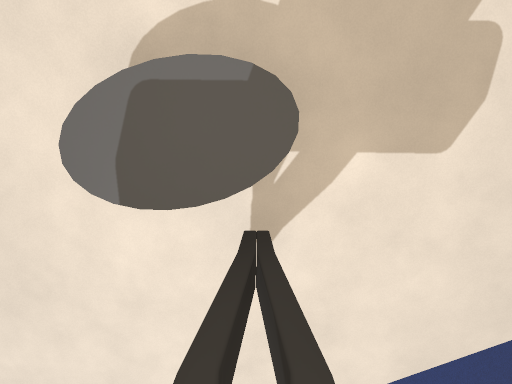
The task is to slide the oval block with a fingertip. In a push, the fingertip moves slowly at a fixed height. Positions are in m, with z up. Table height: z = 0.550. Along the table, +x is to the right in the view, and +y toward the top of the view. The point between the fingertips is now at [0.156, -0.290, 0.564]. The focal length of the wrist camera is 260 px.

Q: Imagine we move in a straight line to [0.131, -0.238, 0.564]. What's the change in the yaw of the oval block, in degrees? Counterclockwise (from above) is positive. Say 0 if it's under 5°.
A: 0

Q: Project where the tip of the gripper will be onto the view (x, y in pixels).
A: [203, 150]

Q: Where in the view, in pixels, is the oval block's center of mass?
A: [191, 134]

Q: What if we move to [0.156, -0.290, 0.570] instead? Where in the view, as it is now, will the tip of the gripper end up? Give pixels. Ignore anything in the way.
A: [256, 254]

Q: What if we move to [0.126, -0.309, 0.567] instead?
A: [201, 282]

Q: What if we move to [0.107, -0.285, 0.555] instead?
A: [169, 232]

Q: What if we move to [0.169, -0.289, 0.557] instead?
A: [279, 241]
